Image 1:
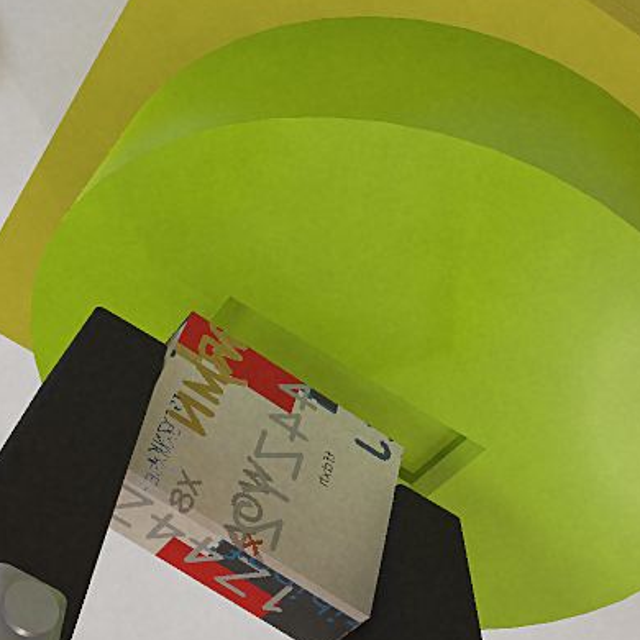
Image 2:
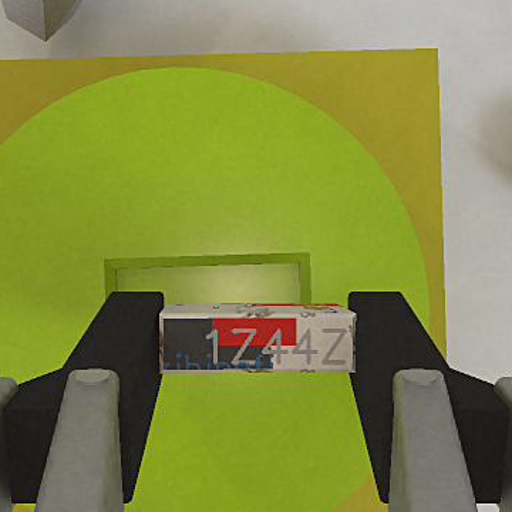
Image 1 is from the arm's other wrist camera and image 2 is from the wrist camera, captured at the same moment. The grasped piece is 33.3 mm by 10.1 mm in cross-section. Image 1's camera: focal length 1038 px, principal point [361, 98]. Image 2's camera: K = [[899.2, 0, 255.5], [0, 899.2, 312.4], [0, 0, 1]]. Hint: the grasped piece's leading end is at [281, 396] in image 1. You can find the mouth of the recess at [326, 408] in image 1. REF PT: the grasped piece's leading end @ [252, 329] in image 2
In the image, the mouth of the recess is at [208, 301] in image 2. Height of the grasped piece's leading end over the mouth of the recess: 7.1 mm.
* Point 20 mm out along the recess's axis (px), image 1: [290, 531]
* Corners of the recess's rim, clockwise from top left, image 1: [236, 311], [466, 448], [409, 496], [189, 368]
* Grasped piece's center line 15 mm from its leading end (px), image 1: [249, 487]
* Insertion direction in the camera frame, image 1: [0.20, -0.53, 0.82]
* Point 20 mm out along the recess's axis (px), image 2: [205, 302]
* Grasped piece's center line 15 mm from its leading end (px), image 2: [255, 337]
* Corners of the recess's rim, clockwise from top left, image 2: [113, 268], [300, 262], [302, 335], [116, 341]
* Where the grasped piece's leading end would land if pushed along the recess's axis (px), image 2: [251, 327]
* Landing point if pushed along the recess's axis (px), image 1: [294, 357]

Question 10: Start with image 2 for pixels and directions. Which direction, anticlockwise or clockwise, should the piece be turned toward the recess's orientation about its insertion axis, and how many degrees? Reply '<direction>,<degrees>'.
anticlockwise,2

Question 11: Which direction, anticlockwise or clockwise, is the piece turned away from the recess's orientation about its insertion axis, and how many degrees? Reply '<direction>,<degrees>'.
clockwise,2

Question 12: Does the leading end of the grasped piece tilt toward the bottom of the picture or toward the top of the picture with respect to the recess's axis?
Up

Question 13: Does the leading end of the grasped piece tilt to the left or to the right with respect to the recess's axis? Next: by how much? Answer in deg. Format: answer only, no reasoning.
1° left

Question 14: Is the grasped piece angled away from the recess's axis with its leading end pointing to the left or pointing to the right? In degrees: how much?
1° left

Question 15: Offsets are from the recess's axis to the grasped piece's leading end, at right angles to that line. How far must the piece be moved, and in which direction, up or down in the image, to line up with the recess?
5.4 mm up

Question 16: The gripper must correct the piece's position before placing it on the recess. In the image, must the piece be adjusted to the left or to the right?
To the left
